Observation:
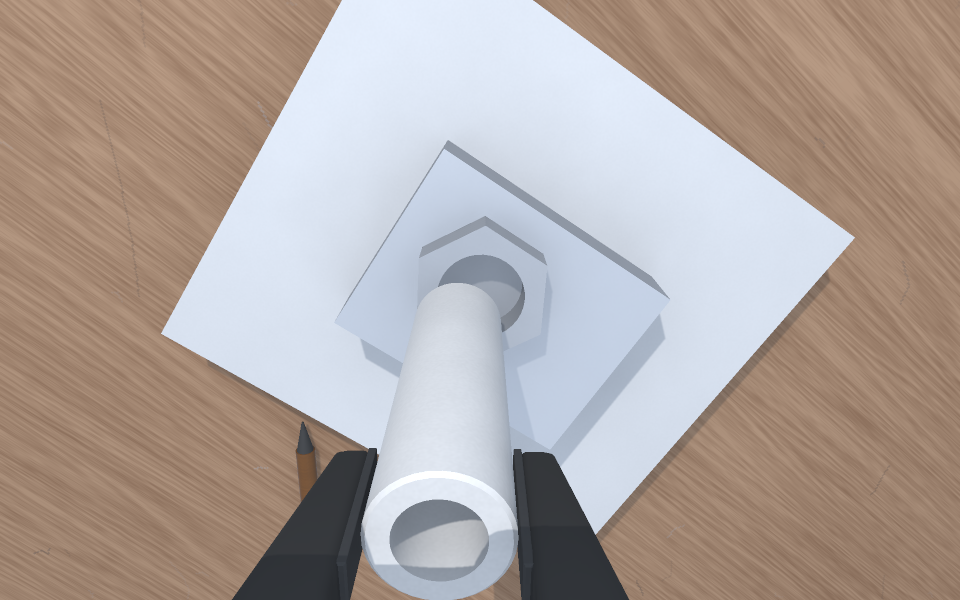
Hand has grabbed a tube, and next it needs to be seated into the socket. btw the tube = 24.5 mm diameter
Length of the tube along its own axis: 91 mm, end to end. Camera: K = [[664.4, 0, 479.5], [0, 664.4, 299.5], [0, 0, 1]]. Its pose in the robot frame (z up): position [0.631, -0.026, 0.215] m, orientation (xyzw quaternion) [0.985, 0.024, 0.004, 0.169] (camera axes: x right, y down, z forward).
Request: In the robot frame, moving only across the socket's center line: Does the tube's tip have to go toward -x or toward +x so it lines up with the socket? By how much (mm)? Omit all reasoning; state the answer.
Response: +x, 6.2 mm
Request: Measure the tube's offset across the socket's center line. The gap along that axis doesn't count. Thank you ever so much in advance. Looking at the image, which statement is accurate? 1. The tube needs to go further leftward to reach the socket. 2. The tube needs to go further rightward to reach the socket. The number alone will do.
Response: 2
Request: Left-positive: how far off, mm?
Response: 6.2 mm
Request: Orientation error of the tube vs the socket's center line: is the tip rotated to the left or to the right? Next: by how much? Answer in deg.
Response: 0°
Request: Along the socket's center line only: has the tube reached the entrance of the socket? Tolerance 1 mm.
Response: no
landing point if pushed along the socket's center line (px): (458, 318)
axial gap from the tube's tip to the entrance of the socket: 3.9 mm
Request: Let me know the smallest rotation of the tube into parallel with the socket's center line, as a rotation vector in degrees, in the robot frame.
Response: [0, 0, 0]
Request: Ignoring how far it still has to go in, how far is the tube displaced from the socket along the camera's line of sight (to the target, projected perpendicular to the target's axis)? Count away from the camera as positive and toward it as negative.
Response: +6.9 mm
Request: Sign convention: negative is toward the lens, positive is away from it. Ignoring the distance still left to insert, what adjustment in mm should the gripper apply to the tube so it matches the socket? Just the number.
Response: -6.9
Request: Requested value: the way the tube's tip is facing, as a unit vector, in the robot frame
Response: [0.00, 0.00, -1.00]
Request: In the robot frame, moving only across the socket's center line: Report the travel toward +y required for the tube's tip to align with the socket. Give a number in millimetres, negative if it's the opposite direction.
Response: 7.0
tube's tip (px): (457, 323)
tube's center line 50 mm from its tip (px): (450, 410)
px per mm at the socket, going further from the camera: 3.3
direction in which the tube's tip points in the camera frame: [0.00, -0.33, 0.94]
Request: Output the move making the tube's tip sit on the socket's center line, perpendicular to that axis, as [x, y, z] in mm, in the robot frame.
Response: [6.2, 7.0, 0.0]
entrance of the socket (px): (480, 297)
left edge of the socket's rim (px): (437, 295)
